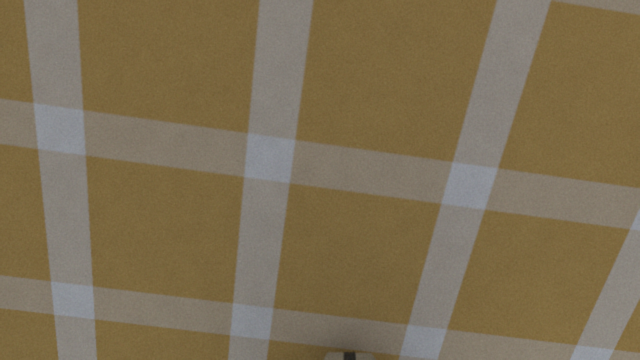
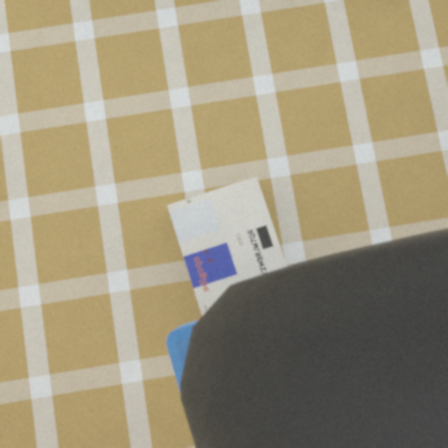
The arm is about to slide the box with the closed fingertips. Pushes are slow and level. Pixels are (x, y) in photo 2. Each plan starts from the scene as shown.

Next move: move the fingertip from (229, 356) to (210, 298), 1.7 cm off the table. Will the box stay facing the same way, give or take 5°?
No.

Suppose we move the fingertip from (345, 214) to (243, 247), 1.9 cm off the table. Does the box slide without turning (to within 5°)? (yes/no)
yes

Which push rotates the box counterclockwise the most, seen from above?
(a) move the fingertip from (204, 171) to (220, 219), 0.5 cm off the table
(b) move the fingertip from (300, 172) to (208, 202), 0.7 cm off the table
(b)

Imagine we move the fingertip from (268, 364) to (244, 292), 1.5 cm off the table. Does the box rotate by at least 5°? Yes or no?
No

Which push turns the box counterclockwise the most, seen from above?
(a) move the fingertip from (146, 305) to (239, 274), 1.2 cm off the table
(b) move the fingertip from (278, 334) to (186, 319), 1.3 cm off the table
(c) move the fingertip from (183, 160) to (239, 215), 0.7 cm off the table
(a)

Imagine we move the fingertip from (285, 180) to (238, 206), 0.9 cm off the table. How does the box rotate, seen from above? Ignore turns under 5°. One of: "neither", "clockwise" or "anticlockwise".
anticlockwise

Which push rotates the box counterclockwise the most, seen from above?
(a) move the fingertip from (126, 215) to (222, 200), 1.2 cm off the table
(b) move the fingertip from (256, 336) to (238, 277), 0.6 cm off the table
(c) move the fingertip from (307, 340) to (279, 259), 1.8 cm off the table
(c)

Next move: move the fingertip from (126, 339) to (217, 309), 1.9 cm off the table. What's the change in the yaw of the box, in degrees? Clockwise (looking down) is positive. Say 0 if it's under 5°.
-16

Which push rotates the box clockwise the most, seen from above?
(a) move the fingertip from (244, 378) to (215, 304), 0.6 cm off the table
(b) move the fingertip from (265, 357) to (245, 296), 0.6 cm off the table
(a)

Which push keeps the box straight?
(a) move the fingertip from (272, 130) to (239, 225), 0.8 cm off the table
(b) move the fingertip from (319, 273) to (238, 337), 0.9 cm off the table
(a)
